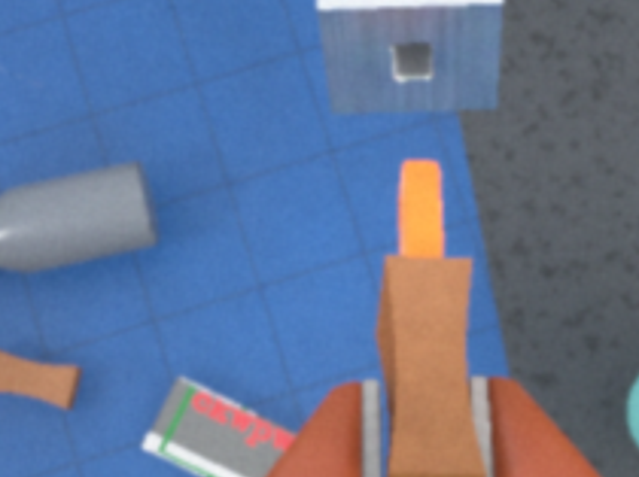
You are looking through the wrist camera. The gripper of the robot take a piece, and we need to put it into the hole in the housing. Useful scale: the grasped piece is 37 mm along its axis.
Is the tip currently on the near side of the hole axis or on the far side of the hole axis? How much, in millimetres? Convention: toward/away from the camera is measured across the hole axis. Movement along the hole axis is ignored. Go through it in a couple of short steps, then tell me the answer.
Tip at [418, 182], hole at [412, 61]
Gap along the axis ≈ 10.6 mm
Pushed straight in, it lands at [415, 86]
Its miss has a component of 25.0 px to the far side
Scale that way ≈ 5.35 px/mm
Offset = 25.0 / 5.35 = 4.7 mm
Answer: far side, 4.7 mm

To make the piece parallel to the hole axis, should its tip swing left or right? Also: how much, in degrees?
0°

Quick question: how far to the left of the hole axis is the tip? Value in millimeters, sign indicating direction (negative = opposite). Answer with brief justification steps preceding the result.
Tip at [418, 182], hole at [412, 61]
Gap along the axis ≈ 10.6 mm
Pushed straight in, it lands at [415, 86]
Its miss has a component of 1.9 px right
Scale that way ≈ 10.34 px/mm
Offset = 1.9 / 10.34 = 0.2 mm
Answer: -0.2

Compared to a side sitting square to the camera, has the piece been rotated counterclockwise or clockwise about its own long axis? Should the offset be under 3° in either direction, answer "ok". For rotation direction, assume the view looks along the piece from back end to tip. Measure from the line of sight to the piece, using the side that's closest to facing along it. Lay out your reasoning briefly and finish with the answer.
Across its tip, its midline runs from [400, 181] to [436, 183]
Square to the camera, that would run from [400, 182] to [436, 181]
So it's rolled about 7° clockwise
Answer: clockwise

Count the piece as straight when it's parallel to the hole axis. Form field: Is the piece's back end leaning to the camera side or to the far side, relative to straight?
The back end leans 18° to the camera side.

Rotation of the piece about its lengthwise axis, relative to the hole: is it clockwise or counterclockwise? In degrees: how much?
clockwise, 7°

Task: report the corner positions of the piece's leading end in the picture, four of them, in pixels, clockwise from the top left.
[403, 159], [439, 161], [432, 204], [398, 202]

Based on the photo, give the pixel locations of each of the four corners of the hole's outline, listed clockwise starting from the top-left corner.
[391, 44], [431, 43], [432, 78], [393, 79]

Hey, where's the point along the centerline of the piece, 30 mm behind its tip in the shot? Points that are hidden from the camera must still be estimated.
[428, 443]

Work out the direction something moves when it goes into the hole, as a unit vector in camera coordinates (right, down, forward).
[-0.04, -0.89, 0.46]

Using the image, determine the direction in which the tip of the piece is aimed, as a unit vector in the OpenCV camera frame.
[-0.04, -0.71, 0.70]

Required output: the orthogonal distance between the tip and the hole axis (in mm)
4.7 mm
